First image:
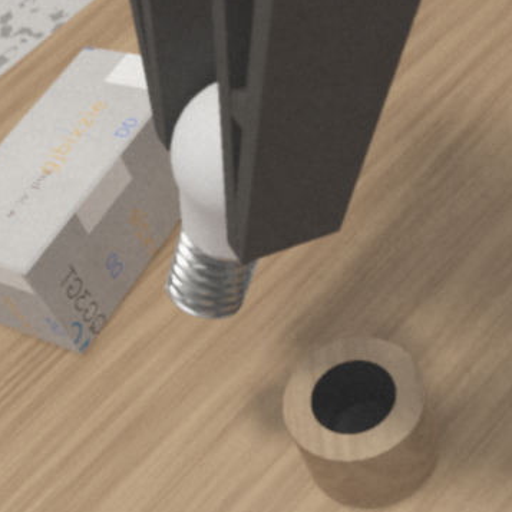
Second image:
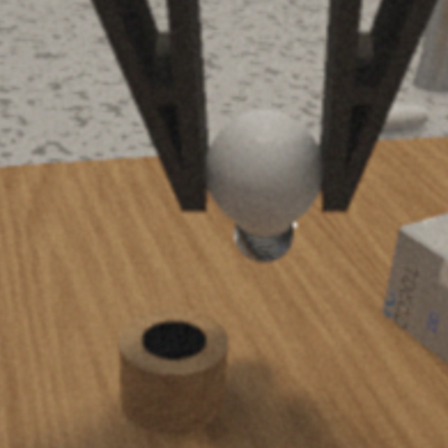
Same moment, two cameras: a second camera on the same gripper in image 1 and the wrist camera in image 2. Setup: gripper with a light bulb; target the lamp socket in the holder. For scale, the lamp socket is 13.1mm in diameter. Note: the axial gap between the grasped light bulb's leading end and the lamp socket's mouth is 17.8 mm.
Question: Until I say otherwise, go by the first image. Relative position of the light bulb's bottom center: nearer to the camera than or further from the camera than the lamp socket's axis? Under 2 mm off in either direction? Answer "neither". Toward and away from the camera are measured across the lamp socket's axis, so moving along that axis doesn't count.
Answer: Further
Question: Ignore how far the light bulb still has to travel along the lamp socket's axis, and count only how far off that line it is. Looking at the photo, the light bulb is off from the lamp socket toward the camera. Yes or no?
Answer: No
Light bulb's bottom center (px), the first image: (204, 294)
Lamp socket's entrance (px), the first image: (352, 396)
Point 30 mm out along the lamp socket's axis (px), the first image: (305, 271)
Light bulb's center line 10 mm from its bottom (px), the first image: (220, 242)
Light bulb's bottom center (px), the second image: (264, 238)
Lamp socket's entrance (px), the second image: (174, 339)
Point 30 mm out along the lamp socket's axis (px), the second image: (177, 205)
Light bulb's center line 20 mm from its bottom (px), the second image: (264, 185)
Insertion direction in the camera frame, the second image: [-0.09, 0.85, 0.53]
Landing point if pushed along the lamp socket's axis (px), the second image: (257, 310)
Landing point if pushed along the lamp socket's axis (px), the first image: (238, 361)
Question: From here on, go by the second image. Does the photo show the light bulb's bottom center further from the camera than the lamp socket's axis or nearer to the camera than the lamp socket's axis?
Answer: Further
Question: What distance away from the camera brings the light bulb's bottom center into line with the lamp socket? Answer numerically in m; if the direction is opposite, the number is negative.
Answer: -0.0117
